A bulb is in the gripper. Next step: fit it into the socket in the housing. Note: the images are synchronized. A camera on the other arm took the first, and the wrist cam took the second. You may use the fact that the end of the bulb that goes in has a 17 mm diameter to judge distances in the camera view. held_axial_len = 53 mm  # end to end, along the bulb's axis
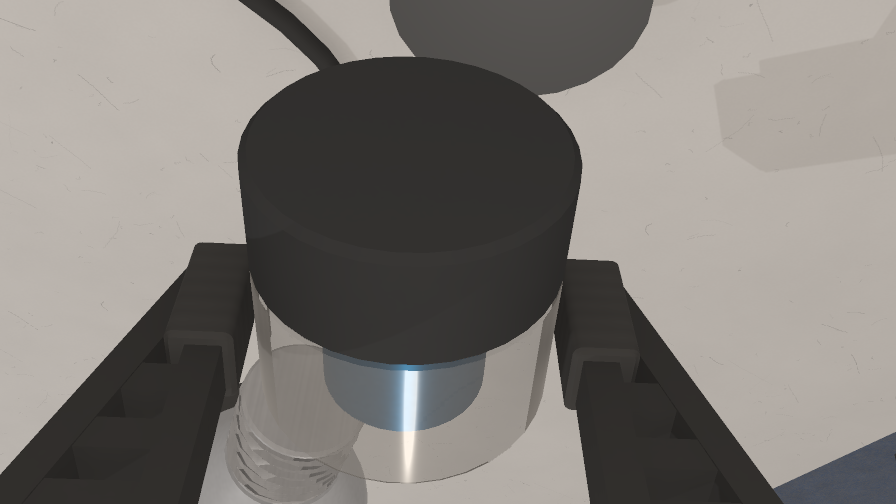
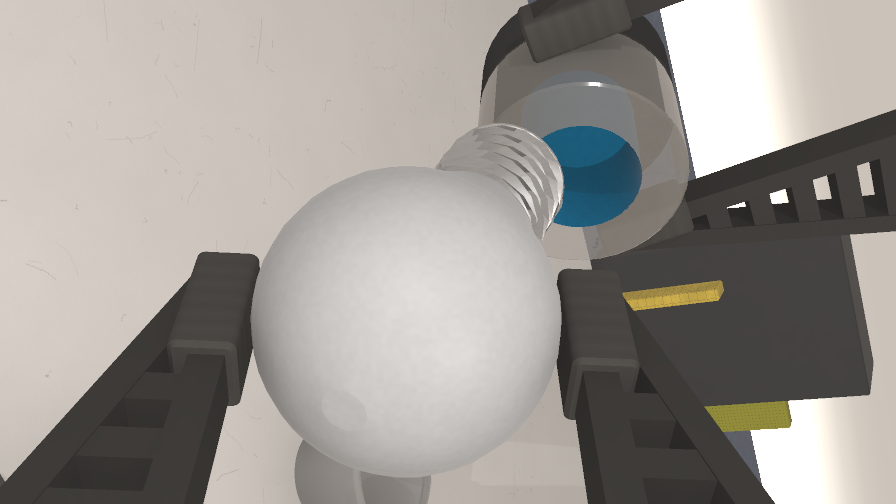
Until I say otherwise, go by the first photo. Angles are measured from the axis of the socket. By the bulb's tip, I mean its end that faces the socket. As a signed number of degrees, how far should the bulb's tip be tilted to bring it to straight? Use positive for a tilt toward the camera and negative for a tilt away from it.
-12°

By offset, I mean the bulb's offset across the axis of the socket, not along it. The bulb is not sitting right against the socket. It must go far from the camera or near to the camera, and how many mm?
Near to the camera, by 8 mm.

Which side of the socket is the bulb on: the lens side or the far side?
the far side

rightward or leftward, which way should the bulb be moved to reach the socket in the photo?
rightward

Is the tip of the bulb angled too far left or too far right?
Too far right

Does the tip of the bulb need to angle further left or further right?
Further left

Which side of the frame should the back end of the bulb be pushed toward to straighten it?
Right
